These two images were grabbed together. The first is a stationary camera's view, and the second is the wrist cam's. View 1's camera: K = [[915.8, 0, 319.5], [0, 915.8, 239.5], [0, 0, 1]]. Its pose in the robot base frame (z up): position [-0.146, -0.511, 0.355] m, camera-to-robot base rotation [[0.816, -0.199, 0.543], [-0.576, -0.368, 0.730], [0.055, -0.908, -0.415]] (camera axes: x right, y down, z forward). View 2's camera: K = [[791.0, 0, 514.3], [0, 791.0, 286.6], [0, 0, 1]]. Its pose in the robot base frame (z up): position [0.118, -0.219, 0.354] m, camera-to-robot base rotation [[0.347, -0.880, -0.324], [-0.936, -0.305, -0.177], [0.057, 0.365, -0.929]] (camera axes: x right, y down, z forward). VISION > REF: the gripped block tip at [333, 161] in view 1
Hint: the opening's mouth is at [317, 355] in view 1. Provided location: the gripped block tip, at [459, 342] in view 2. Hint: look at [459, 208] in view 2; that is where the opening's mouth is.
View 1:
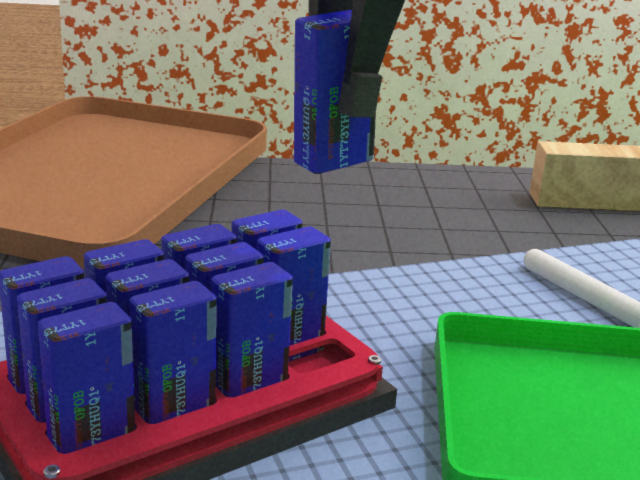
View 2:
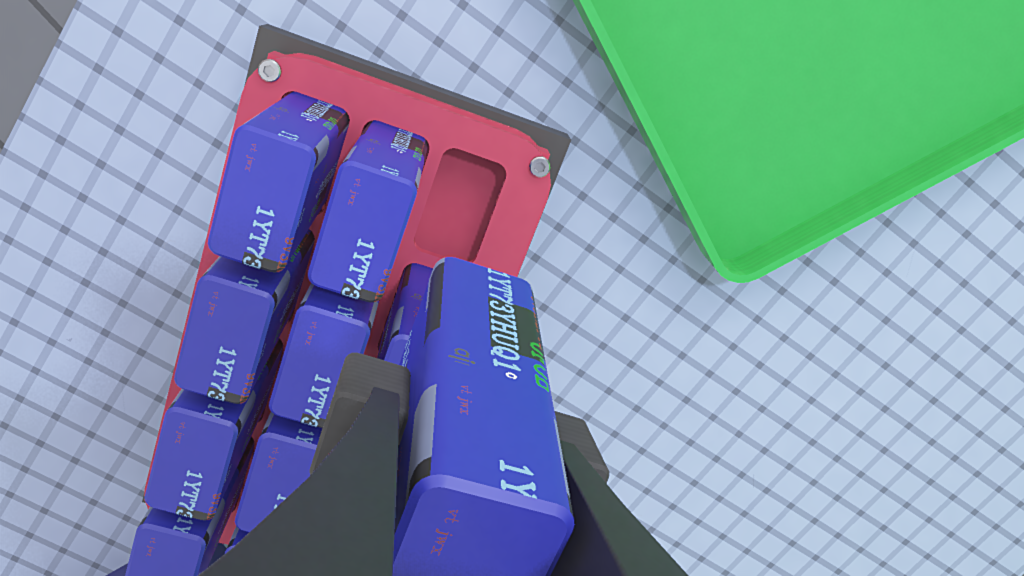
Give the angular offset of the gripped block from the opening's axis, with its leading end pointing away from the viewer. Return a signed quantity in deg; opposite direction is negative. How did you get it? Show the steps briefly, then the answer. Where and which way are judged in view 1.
If it were straight, the gripped block would be seen about 70° from end-on
It's seen about 68° from end-on
Its rear end leans 70 - 68 = 2° toward the viewer, so its leading end points away from the viewer
Answer: +2
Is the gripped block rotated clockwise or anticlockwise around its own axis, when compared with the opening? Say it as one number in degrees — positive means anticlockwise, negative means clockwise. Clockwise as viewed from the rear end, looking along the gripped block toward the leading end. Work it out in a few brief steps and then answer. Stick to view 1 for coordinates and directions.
Across its leading end, its midline runs from [304, 168] to [361, 153]
Matched to the opening, that would run from [304, 168] to [361, 154]
So it's rolled about 0°
Answer: 0
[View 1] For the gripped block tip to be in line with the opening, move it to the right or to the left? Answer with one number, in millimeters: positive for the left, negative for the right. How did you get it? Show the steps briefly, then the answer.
Leading end at [333, 161], opening at [317, 355]
Gap along the axis ≈ 89.9 mm
Pushed straight in, it lands at [321, 354]
Its miss has a component of 3.7 px to the right
Scale that way ≈ 2.28 px/mm
Offset = 3.7 / 2.28 = 1.6 mm
Answer: +1.6
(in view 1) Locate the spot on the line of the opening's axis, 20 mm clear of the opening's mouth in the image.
[320, 315]
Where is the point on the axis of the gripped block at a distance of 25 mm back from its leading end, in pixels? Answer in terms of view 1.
[335, 100]
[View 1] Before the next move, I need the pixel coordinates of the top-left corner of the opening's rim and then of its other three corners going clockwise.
[276, 355], [334, 336], [358, 355], [300, 375]
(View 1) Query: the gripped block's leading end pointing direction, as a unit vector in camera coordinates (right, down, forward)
[-0.02, 0.89, 0.46]
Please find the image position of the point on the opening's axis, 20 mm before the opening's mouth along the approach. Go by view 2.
[458, 229]
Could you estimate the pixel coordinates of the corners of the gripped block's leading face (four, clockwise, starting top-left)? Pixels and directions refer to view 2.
[442, 256], [531, 284], [475, 419], [392, 396]
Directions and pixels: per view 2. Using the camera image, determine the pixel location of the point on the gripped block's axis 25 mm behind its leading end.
[458, 427]
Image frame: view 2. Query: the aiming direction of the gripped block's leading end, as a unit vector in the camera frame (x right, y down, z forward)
[-0.05, -0.42, 0.91]
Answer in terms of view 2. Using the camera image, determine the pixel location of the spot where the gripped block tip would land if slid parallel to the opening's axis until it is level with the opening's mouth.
[462, 202]
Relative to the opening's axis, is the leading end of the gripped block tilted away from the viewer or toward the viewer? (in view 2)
Toward
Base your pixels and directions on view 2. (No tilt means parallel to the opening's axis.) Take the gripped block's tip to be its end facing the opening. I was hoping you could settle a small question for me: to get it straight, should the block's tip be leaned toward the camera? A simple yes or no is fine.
No
